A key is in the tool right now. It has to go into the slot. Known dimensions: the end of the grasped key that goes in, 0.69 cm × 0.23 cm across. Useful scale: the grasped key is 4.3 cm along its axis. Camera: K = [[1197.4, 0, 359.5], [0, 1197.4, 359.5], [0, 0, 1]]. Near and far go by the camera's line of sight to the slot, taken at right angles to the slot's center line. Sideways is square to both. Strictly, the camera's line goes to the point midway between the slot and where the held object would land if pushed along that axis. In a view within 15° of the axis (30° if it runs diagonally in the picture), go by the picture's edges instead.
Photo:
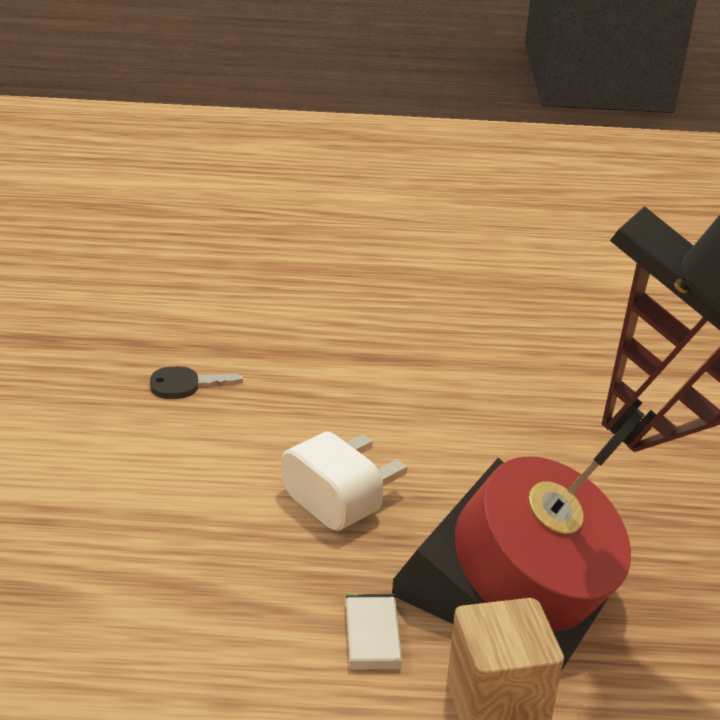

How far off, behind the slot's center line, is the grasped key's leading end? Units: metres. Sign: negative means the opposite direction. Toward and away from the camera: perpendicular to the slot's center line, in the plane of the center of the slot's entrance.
0.003
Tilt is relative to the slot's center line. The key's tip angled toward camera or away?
toward
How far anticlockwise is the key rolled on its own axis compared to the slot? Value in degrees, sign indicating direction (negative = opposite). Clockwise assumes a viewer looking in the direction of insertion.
-2
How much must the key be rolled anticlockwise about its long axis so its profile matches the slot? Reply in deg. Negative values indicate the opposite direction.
2
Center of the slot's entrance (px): (557, 506)
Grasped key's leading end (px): (570, 491)
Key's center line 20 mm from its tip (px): (600, 458)
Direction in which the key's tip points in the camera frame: [-0.41, 0.66, 0.63]
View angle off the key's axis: 52°
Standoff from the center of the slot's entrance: 0.008 m
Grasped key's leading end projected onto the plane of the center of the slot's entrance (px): (560, 502)
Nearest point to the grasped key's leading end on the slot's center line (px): (567, 495)
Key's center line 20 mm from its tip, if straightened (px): (599, 460)
